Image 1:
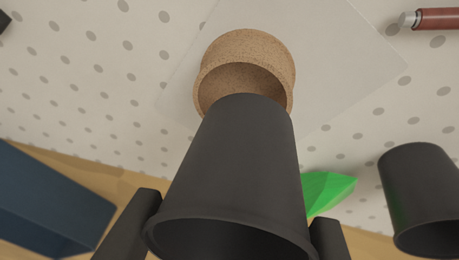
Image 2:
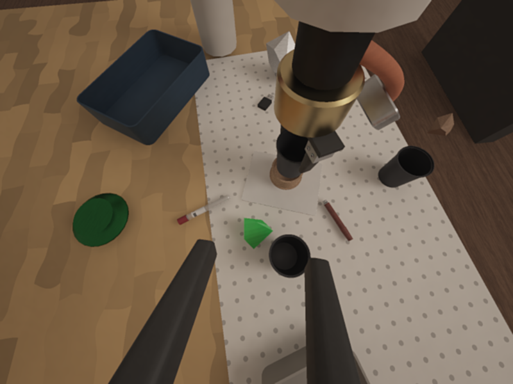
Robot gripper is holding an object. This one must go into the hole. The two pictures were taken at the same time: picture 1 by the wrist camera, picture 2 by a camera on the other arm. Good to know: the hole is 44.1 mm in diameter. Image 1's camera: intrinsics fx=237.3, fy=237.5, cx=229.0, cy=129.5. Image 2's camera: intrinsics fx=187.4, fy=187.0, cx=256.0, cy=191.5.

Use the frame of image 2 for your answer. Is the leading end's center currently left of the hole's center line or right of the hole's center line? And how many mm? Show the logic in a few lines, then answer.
Leading end at (290, 165), hole at (287, 167)
Gap along the axis ≈ 17.0 mm
Pushed straight in, it lands at (288, 170)
Its miss has a component of 1.5 px right
Scale that way ≈ 0.66 px/mm
Offset = 1.5 / 0.66 = 2.3 mm
=> right, 2.3 mm
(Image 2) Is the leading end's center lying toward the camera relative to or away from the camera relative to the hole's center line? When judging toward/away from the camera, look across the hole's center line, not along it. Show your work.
Image 2: leading end at (290, 165), hole at (287, 167)
Image 1: leading end at (247, 129), hole at (241, 103)
Let g be the gap along the axis, d the offset away from image 2's camera, and s the offset to the right in image 2
s ≈ 2.3 mm
In image 2 it looks 4.0 mm out along the axis: 0.47 g + 0.88 d - 0.01 s = 4.0
In image 1 it looks 10.8 mm out along the axis: 0.61 g - 0.44 d - 0.66 s = 10.8
Solving: g = 17.0 mm, d = -4.5 mm
=> toward
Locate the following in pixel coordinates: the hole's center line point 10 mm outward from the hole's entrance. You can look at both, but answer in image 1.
(238, 116)
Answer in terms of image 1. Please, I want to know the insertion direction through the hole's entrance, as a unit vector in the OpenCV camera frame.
[0.16, -0.68, 0.71]
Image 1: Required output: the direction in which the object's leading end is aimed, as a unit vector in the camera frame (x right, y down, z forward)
[0.16, -0.68, 0.71]
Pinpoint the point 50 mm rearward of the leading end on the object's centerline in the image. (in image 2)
(296, 146)
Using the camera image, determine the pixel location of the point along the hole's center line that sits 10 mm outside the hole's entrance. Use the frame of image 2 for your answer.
(288, 164)
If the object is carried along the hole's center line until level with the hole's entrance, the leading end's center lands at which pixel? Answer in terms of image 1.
(251, 106)
